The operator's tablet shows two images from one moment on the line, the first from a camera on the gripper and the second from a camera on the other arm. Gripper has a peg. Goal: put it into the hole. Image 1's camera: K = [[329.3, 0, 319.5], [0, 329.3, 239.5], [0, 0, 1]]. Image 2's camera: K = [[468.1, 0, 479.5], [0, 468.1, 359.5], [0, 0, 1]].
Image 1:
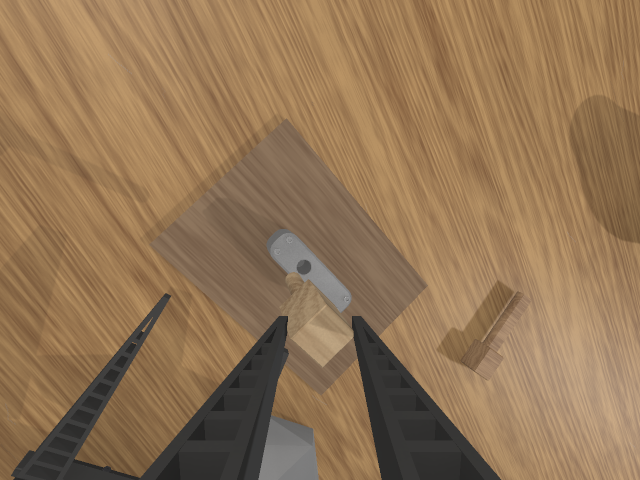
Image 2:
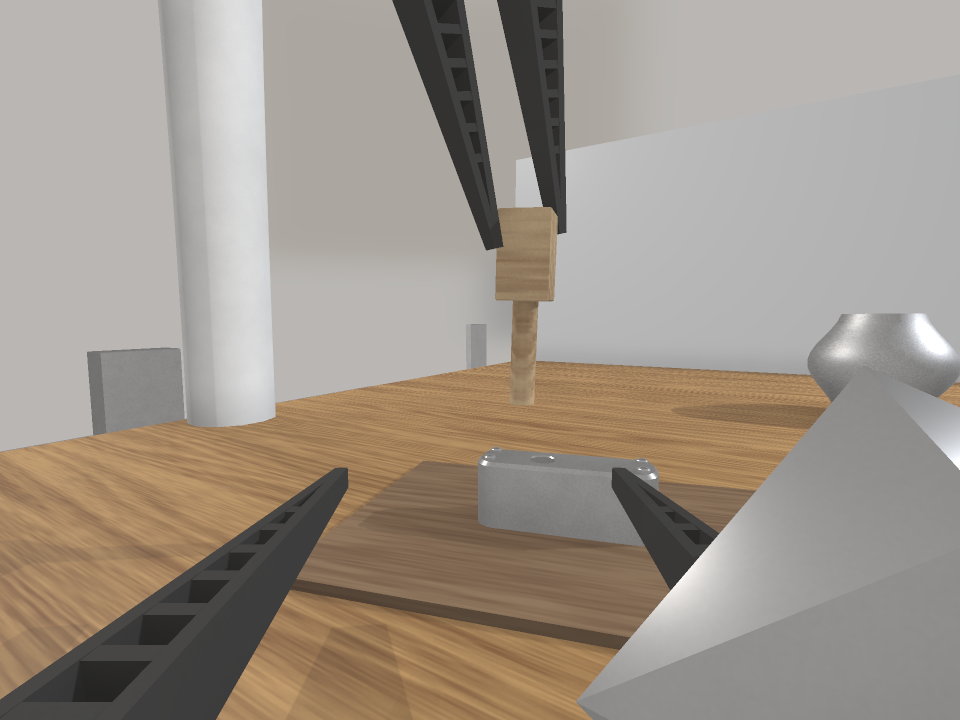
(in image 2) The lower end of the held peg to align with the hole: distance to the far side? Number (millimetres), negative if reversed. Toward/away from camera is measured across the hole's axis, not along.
8
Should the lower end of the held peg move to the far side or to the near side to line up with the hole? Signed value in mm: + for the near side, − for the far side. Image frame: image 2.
-8
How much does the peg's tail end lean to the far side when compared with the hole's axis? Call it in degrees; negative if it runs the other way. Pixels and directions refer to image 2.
-3
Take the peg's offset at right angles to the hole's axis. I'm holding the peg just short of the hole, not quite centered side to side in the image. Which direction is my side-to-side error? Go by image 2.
Leftward.
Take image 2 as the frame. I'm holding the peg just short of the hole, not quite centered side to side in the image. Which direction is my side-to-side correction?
Rightward.
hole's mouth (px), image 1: (304, 267)
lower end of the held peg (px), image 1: (293, 279)
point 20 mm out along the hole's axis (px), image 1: (311, 274)
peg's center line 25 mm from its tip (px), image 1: (301, 295)
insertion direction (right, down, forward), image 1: [-0.25, -0.14, 0.96]
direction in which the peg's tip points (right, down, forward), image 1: [-0.25, -0.20, 0.95]
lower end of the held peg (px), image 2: (521, 402)
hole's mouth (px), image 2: (542, 459)
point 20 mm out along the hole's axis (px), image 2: (543, 409)
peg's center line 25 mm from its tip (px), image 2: (524, 336)
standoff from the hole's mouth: 24 mm
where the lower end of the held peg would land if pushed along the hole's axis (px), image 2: (521, 464)
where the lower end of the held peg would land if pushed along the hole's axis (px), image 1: (286, 270)
